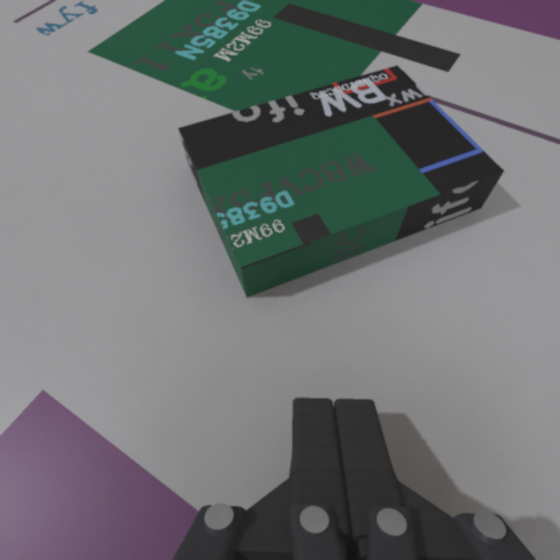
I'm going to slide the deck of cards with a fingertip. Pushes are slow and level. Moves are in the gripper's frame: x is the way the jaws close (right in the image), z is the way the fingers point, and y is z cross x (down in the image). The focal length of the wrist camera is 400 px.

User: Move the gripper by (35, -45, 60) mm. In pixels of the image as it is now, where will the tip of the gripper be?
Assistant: (427, 193)

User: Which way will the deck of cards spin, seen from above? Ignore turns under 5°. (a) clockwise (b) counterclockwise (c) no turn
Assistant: b

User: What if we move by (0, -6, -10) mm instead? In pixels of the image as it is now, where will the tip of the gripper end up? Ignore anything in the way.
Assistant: (337, 435)
